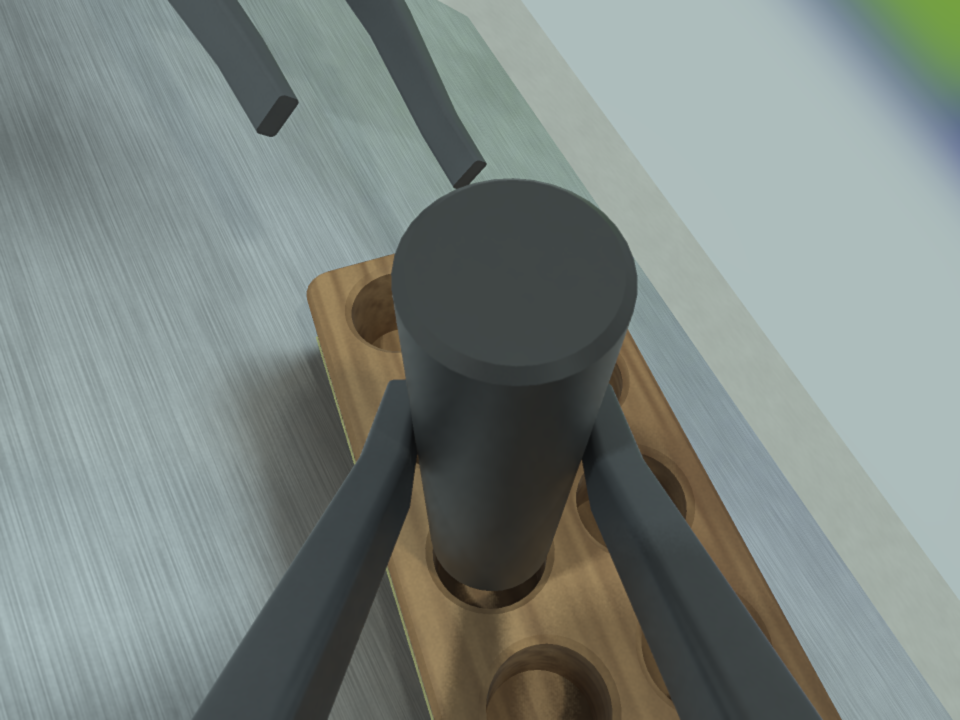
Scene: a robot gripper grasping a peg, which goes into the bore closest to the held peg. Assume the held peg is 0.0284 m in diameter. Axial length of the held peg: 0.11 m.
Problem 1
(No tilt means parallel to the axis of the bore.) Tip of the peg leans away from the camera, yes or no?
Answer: Yes
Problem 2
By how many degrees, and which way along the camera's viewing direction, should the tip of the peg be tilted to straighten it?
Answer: 4° toward the camera
